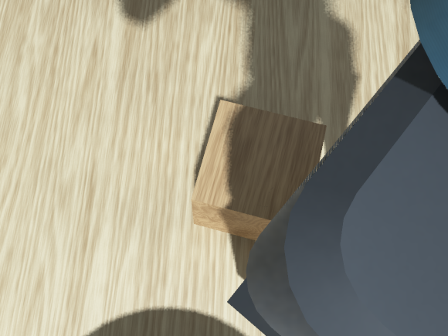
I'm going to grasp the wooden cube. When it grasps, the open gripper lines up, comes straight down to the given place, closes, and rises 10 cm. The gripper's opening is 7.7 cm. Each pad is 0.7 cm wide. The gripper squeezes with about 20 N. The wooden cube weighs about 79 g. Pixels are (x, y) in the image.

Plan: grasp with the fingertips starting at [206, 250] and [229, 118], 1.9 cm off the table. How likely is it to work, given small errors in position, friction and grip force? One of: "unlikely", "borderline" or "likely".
likely
